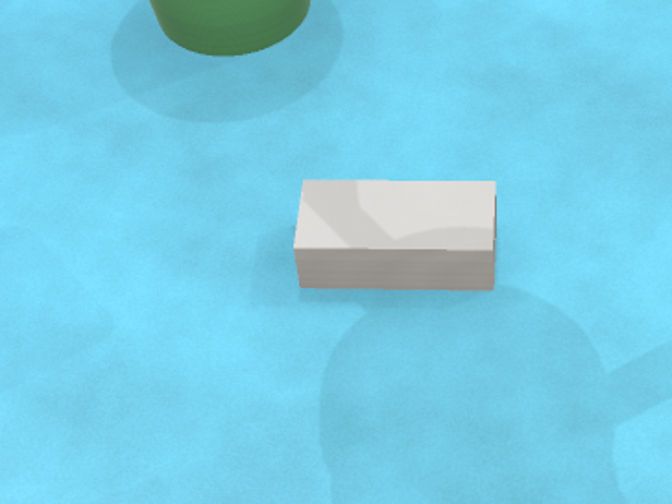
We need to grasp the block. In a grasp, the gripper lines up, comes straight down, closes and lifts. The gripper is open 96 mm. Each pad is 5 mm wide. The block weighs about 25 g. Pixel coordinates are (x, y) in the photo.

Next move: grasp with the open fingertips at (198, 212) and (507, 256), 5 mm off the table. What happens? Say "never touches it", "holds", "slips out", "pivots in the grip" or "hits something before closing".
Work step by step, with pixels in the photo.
Way in: clear.
The fingers overlap it by 13 mm from their tips.
Width at the pads: 58 mm
Once gripped, the pads press on it about 10° from head-on.
Weight: about 25 g
Center of mass: (397, 234), 1 mm horizontally from the middle of where it's gripped
The pads can hold that.
Answer: holds
